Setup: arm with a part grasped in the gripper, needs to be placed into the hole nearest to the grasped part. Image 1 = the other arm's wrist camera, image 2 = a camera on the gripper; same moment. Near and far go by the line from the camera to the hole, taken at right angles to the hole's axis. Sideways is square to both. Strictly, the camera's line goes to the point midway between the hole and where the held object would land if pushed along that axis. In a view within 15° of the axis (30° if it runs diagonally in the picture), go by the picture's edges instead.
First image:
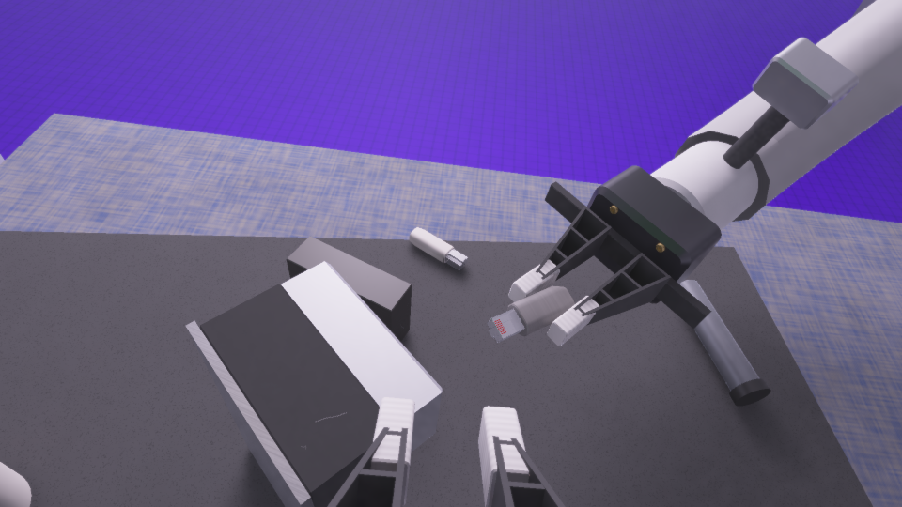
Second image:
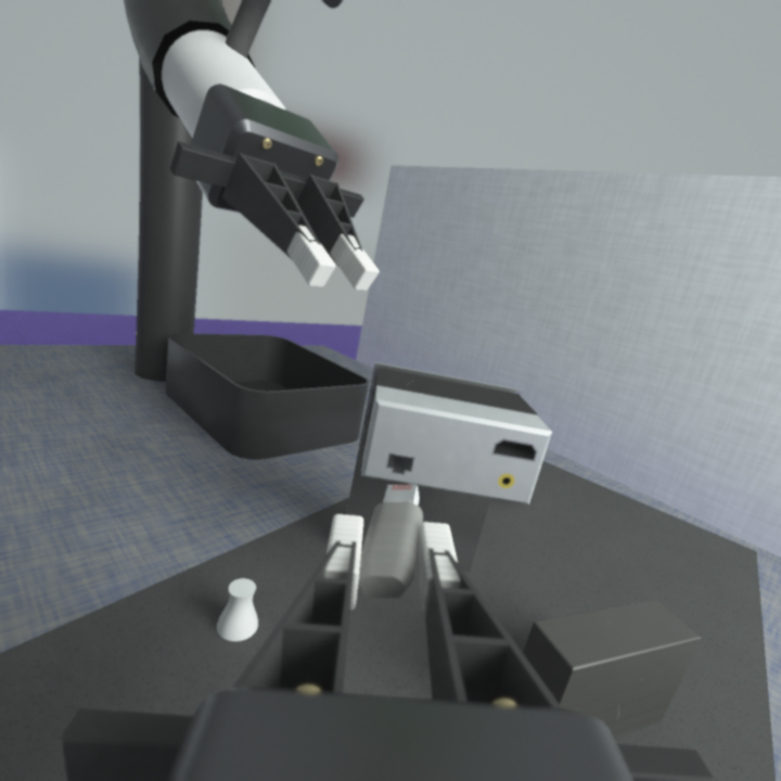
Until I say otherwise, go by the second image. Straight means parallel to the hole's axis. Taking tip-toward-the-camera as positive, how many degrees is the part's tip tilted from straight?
3.8 degrees

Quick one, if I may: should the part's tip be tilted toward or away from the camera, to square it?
Away

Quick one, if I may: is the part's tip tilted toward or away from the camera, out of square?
Toward

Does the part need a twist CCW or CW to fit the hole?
It needs a 17.9° twist CW.

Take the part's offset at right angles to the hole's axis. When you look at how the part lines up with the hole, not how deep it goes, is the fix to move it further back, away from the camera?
Yes

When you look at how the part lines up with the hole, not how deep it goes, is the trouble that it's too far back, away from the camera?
No

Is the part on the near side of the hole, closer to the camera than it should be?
Yes

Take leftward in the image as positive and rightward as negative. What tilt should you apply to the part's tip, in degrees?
9.6°

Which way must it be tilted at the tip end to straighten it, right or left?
left

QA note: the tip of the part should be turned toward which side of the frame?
Left
